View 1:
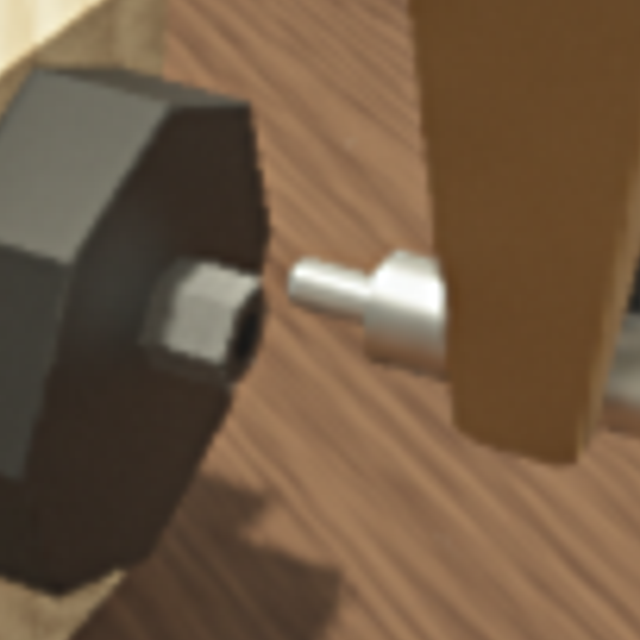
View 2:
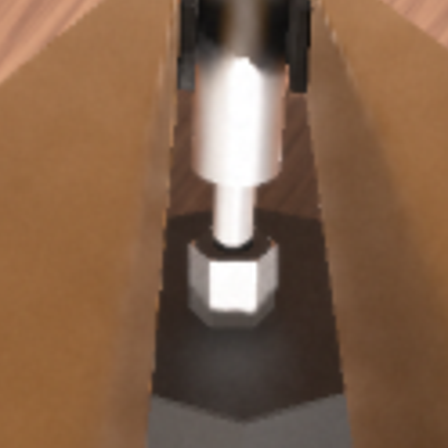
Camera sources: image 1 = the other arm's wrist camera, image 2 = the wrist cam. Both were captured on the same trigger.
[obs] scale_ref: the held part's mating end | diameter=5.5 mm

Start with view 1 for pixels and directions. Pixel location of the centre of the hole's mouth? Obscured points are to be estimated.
[246, 335]
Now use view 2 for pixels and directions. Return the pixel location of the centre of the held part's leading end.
[232, 238]
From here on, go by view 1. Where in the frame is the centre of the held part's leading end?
[294, 281]
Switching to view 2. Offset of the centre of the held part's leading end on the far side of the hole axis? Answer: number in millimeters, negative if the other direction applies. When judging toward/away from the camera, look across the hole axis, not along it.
-8.5
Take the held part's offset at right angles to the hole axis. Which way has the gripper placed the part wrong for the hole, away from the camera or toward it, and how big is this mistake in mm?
Toward the camera, 8.5 mm.
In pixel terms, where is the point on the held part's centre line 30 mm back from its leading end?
[242, 34]
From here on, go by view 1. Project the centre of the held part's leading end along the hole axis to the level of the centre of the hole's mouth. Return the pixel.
[251, 268]
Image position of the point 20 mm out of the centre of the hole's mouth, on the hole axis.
[411, 386]
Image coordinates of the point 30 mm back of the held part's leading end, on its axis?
[551, 353]
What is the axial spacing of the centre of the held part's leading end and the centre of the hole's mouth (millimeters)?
5.2 mm
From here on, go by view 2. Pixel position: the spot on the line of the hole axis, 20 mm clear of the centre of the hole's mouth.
[235, 114]
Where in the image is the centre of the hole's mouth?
[233, 243]
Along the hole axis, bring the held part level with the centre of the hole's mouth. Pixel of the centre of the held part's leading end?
[231, 273]
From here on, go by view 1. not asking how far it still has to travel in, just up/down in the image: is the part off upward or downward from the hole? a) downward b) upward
b
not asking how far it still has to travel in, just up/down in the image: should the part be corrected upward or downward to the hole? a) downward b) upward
a
